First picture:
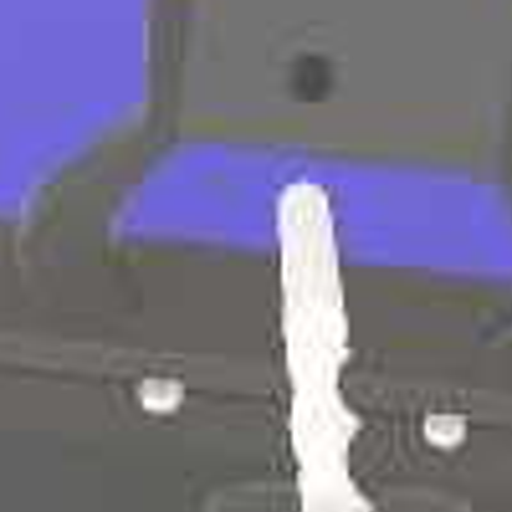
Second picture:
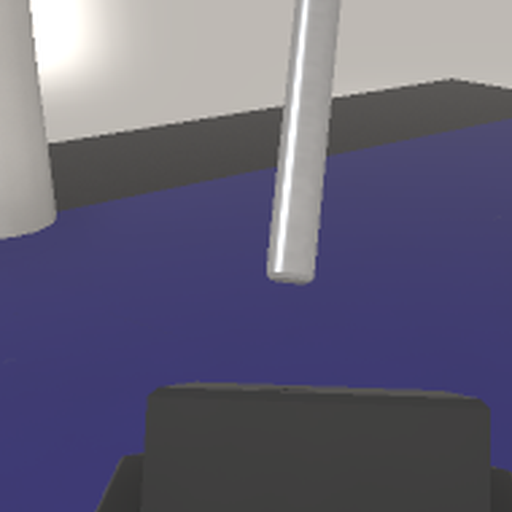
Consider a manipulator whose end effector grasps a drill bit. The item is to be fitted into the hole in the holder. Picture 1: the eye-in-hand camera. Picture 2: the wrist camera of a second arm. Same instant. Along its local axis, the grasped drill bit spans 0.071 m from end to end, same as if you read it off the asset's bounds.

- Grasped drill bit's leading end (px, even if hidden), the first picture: (303, 204)
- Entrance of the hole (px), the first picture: (312, 79)
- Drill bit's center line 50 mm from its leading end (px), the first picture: (327, 443)
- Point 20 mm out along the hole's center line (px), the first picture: (305, 138)
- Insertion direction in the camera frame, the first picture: [0.03, -0.27, 0.96]
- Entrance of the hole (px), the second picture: (283, 389)
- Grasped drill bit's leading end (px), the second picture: (289, 280)
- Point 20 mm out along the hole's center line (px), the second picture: (290, 204)
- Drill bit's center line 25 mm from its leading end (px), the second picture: (314, 37)
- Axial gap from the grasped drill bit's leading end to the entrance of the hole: 10.7 mm
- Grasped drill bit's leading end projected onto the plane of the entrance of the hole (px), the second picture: (285, 392)
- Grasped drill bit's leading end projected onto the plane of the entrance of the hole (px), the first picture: (307, 169)
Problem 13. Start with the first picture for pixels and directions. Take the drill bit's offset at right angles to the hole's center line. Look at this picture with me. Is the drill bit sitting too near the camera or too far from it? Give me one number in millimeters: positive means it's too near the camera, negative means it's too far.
-9.4 mm
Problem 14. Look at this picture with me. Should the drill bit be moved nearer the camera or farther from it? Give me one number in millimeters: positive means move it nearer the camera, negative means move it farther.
+9.4 mm
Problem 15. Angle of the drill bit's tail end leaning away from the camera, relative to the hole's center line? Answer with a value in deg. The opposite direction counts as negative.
-2
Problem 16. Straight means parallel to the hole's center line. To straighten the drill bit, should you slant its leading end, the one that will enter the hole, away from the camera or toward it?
toward
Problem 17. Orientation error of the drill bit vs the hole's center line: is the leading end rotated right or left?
Left
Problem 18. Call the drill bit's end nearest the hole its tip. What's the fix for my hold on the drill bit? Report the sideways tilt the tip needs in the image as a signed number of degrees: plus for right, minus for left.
4°
